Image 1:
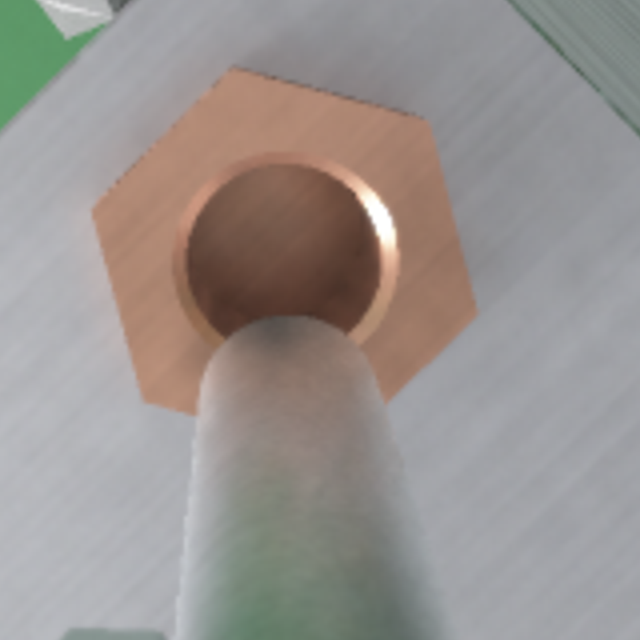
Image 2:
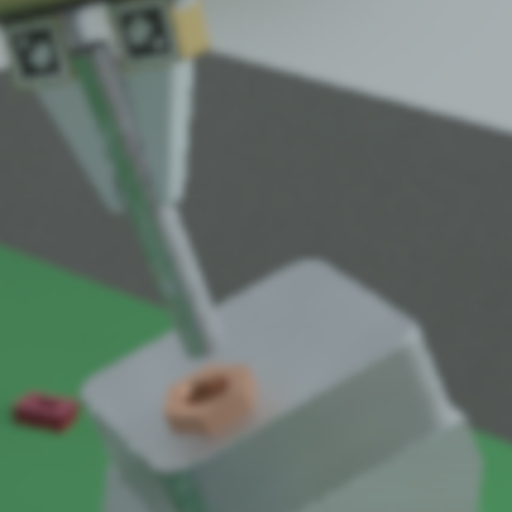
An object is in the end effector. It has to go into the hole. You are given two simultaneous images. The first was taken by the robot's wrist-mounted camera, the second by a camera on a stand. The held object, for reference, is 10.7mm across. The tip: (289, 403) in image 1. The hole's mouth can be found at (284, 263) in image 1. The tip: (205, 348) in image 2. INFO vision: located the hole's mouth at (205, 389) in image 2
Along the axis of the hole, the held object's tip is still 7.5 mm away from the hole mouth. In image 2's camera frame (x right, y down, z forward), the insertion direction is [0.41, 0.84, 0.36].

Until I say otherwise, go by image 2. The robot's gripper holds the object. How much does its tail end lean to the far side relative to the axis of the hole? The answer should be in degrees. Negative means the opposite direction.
1

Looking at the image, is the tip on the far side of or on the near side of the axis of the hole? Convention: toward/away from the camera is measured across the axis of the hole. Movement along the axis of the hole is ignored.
Far side

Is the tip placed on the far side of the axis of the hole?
Yes

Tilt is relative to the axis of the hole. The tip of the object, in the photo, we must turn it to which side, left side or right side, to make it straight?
right

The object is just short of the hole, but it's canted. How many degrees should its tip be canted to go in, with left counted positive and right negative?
-2°
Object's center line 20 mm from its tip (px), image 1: (301, 518)
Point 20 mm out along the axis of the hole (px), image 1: (304, 320)
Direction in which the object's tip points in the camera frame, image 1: [0.04, -0.13, 0.99]
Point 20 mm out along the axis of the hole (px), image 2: (176, 323)
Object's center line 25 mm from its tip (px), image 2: (172, 263)
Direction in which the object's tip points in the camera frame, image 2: [0.37, 0.86, 0.35]
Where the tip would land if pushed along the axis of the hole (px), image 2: (215, 372)
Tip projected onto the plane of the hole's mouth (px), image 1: (282, 376)

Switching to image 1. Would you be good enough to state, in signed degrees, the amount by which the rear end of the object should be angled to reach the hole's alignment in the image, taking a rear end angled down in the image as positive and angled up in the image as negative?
-2°

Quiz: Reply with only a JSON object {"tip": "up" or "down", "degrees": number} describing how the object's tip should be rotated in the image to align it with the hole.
{"tip": "down", "degrees": 2}
